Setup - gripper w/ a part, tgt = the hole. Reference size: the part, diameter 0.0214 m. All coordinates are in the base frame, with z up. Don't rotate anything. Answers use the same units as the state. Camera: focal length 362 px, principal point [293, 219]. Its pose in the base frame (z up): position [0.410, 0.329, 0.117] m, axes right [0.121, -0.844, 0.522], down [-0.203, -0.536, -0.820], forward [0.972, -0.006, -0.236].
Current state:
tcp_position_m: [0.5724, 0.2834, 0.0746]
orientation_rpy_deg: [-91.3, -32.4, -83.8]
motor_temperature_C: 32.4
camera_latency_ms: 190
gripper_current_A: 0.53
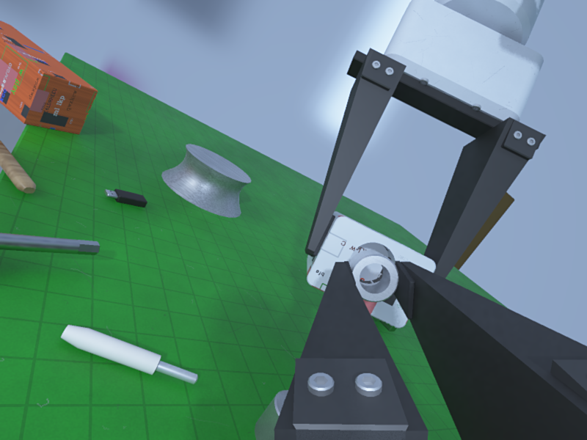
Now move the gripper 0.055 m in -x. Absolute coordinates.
[0.5174, 0.2834, 0.0746]
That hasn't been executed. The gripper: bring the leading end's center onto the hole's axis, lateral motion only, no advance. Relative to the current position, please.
[0.0004, -0.0035, 0.0024]
